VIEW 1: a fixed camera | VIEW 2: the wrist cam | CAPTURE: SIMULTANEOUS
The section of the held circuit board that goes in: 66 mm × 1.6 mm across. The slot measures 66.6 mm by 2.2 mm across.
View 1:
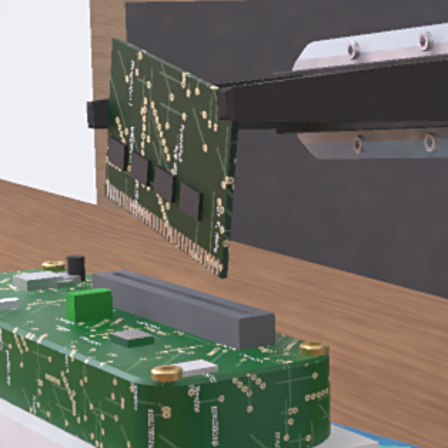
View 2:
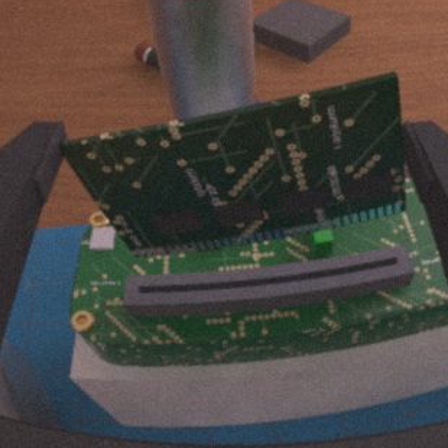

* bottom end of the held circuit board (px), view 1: [161, 234]
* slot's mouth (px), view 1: [177, 291]
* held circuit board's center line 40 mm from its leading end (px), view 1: [171, 68]
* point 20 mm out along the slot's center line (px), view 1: [174, 208]
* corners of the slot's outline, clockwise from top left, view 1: [111, 274], [119, 273], [251, 312], [242, 313]
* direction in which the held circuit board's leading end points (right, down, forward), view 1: [-0.10, 0.96, 0.26]
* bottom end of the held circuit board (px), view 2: [266, 238]
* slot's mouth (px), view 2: [269, 281]
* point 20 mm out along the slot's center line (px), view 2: [266, 237]
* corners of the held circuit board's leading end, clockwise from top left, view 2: [141, 252], [399, 207], [401, 212], [140, 257]
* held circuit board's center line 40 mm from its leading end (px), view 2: [217, 117]
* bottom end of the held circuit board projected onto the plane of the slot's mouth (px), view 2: [268, 269]
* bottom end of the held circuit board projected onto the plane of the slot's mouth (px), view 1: [163, 293]

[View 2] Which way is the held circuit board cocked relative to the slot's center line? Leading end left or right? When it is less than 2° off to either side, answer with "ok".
right

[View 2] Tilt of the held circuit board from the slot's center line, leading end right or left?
right

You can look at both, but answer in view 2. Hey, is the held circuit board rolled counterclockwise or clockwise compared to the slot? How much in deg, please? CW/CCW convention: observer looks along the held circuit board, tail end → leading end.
clockwise, 3°

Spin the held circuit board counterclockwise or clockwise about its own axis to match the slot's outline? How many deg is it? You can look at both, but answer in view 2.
counterclockwise, 3°

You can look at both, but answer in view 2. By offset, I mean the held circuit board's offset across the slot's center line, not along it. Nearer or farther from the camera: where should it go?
nearer

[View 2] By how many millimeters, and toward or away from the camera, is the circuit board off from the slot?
3.5 mm away from the camera.
